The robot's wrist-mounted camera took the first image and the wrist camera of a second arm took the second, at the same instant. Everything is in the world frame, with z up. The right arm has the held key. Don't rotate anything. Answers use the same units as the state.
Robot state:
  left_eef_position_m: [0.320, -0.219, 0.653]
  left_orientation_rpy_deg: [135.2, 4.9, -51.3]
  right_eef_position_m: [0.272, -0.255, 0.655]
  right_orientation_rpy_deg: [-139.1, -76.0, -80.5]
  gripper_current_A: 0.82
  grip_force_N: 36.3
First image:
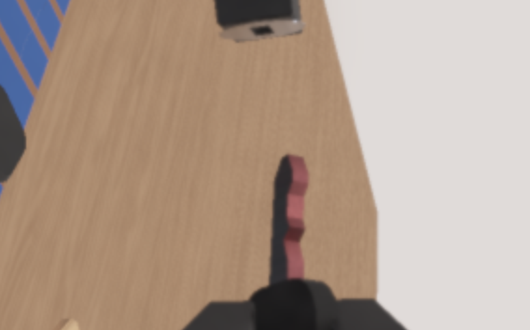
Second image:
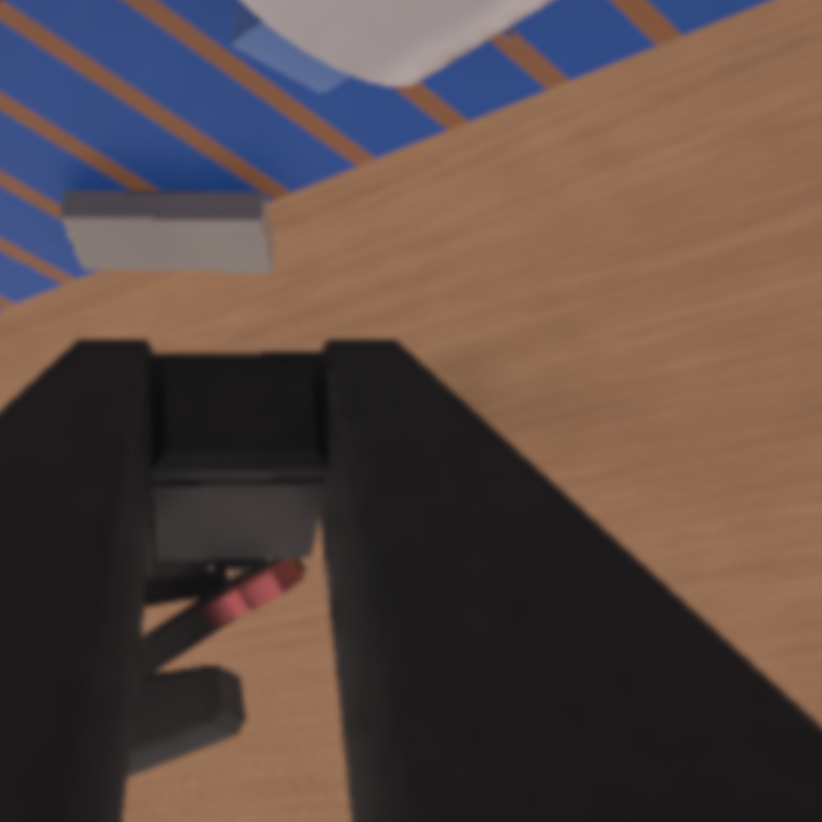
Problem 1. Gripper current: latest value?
0.82 A
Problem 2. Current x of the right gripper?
0.272 m
